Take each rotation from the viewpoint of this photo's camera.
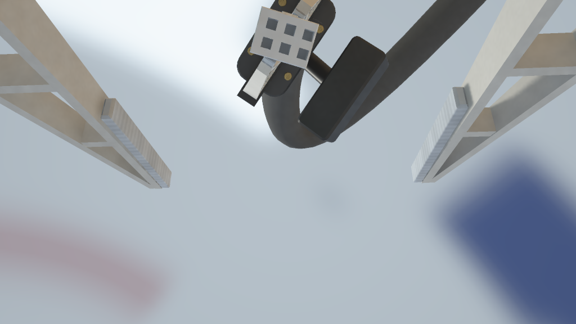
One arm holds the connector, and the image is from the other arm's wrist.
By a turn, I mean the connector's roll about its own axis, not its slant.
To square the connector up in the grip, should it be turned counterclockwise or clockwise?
clockwise

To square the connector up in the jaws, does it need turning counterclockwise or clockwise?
clockwise
